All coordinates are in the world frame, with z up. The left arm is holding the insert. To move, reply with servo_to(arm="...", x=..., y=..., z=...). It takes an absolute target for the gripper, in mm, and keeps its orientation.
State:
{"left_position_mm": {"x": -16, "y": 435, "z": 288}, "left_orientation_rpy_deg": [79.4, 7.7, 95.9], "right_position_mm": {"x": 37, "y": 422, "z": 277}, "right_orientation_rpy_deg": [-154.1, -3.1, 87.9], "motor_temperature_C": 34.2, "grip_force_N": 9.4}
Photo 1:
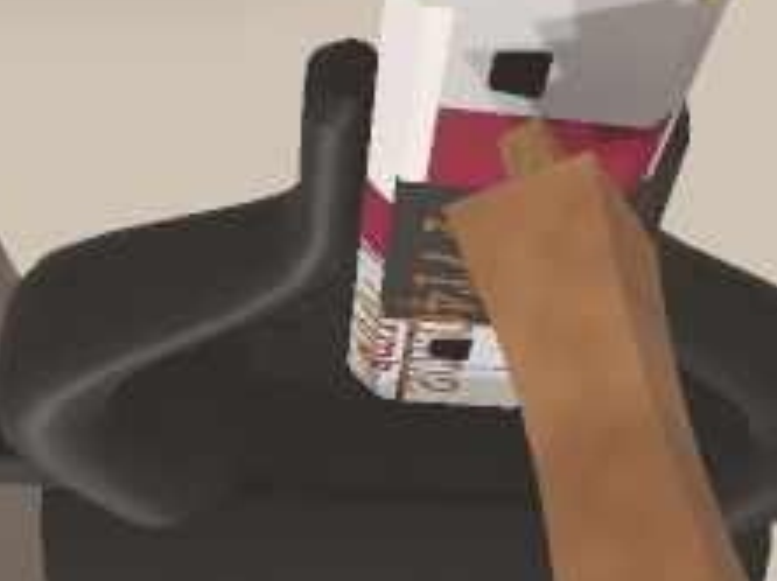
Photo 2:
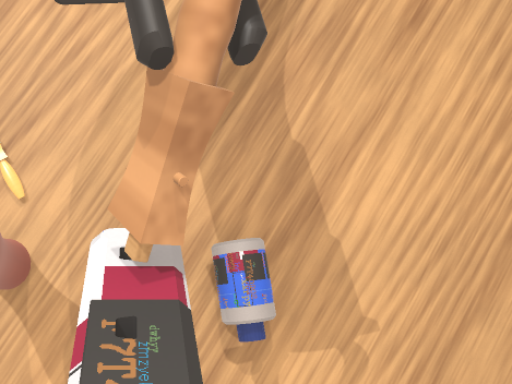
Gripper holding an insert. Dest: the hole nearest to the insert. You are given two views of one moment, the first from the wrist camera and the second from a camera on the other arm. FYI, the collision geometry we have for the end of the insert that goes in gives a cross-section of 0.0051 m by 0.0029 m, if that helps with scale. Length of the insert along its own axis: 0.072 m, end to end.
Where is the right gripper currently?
{"x": 37, "y": 422, "z": 277}
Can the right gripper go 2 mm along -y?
servo_to(arm="right", x=37, y=420, z=277)
